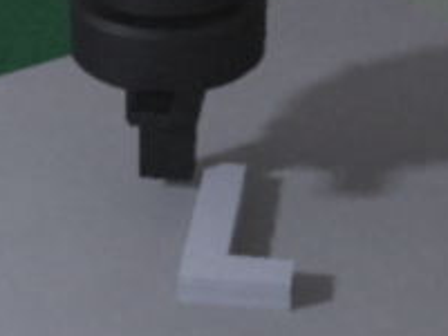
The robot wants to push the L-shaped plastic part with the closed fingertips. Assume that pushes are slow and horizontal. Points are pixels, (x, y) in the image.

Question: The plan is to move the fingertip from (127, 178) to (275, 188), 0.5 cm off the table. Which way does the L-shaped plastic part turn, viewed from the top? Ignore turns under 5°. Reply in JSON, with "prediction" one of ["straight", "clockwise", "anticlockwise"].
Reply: {"prediction": "clockwise"}

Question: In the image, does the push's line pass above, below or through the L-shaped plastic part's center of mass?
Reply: Above it

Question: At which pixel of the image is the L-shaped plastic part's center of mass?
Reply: (223, 241)

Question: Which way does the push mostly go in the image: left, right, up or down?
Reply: right
